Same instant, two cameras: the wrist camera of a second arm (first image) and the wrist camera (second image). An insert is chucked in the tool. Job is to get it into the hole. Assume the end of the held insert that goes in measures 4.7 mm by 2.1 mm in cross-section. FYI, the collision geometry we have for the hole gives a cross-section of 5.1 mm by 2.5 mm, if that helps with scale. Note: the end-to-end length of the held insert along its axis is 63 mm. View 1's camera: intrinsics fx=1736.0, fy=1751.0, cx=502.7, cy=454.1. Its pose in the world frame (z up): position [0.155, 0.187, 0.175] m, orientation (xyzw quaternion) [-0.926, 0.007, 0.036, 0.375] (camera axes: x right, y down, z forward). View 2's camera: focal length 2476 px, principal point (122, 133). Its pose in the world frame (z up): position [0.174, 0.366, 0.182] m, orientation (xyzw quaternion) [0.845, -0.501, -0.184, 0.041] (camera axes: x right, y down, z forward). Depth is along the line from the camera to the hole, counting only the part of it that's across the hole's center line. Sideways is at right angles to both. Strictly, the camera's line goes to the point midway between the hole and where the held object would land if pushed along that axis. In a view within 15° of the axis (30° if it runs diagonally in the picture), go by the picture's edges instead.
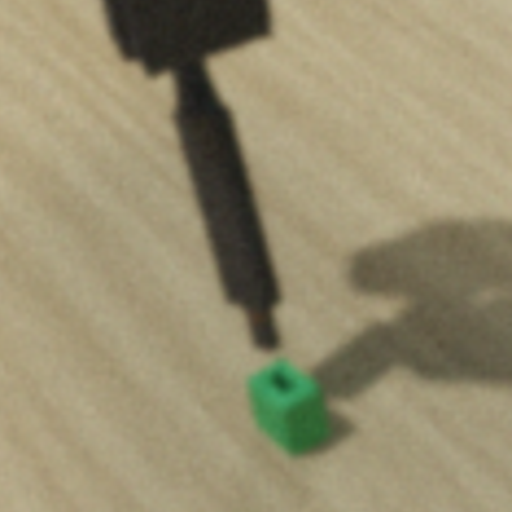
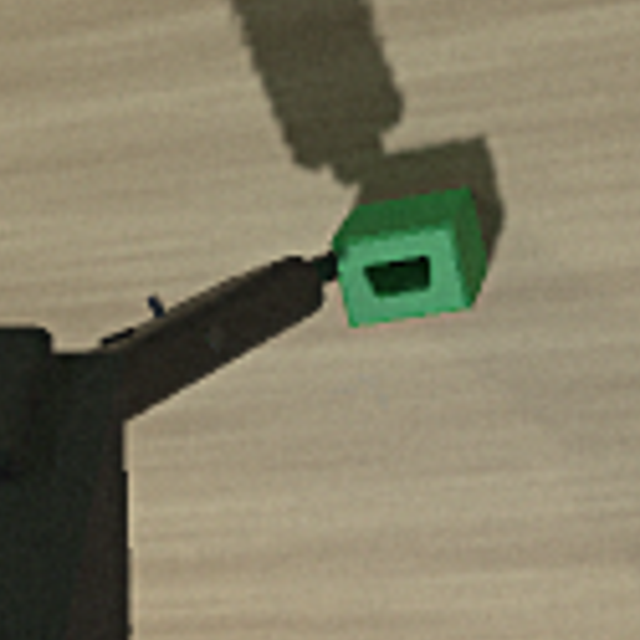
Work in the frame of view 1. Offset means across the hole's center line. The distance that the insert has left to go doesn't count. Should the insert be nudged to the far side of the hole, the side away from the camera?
No

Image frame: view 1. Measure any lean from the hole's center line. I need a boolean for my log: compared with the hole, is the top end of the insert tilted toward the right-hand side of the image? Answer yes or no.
no

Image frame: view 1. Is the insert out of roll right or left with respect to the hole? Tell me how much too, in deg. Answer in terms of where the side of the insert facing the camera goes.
right, 13°

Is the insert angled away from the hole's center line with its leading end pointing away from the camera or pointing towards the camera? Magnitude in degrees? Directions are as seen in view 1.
towards, 16°

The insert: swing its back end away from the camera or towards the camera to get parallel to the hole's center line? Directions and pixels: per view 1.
towards
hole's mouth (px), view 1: (282, 381)
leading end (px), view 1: (267, 348)
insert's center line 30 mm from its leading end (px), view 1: (211, 149)
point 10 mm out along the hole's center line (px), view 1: (269, 327)
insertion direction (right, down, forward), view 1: [0.07, 0.69, 0.72]
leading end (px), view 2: (315, 271)
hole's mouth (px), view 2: (399, 277)
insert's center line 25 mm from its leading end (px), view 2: (136, 369)
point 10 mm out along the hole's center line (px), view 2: (376, 321)
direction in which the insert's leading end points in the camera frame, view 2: [0.53, -0.21, 0.82]
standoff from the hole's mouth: 1.4 mm
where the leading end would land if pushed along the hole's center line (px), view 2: (319, 265)
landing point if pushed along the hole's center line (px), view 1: (269, 355)
